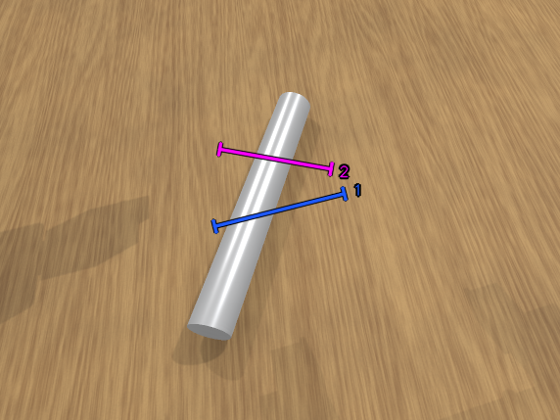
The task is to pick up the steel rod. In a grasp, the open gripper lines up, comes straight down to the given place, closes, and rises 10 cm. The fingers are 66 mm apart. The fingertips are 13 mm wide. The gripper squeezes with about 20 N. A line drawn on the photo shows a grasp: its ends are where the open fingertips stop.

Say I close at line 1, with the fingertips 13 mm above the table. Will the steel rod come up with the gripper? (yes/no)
no
